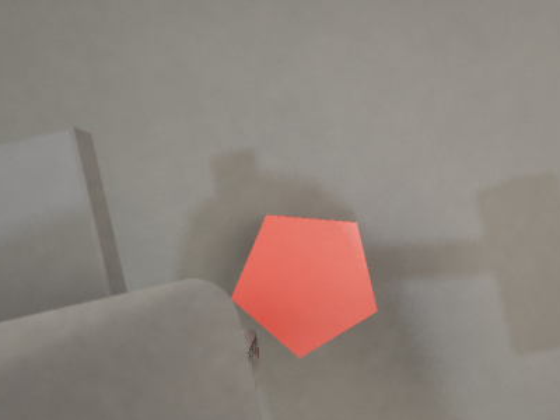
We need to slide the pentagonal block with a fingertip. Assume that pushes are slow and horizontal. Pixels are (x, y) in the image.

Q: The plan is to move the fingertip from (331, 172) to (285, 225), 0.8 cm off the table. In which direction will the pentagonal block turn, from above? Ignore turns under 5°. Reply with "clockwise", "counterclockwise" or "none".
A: counterclockwise
